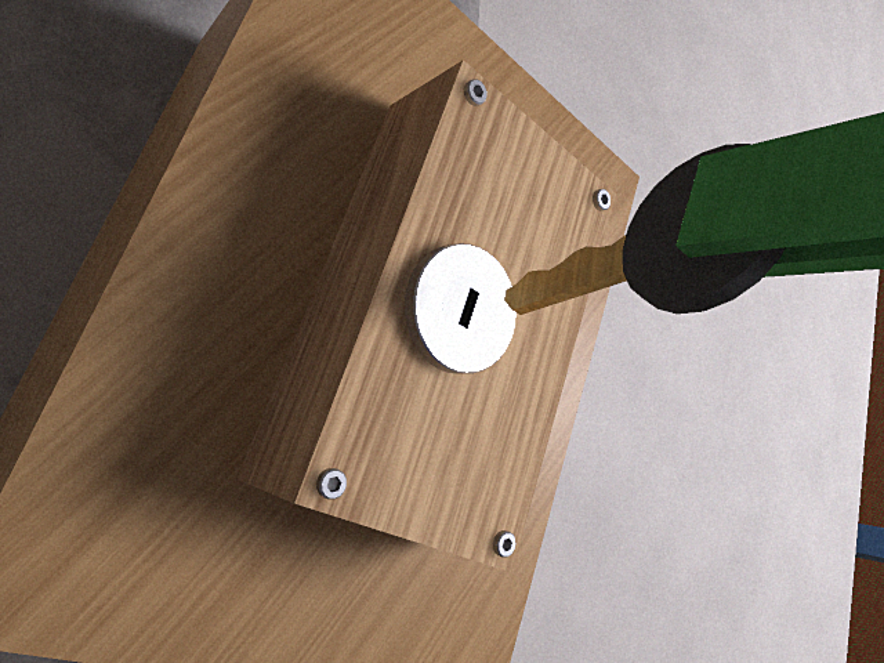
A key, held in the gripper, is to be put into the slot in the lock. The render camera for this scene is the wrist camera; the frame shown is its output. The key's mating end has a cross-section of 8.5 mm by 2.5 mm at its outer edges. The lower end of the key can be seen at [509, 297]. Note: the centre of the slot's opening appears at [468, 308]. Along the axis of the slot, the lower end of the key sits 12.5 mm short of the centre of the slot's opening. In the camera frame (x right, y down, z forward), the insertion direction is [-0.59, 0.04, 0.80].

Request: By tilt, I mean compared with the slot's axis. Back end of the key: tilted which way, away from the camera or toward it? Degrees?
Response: Away from the camera, 2°

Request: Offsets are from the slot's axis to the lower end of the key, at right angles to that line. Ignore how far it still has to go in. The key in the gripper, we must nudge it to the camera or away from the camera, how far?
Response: To the camera, 1 mm.

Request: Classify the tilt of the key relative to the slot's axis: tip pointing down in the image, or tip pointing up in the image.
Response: Down

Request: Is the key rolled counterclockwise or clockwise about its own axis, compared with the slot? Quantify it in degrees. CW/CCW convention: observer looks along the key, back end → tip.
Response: 0°

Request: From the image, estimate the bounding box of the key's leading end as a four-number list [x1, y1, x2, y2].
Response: [503, 289, 514, 305]

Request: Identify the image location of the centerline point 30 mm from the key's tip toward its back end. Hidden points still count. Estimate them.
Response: [631, 253]

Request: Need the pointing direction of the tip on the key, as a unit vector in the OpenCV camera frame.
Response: [-0.60, 0.20, 0.78]

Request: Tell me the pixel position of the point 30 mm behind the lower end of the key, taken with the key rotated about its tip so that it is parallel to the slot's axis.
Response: [631, 281]

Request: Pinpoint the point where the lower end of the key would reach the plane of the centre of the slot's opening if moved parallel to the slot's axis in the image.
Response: [470, 302]
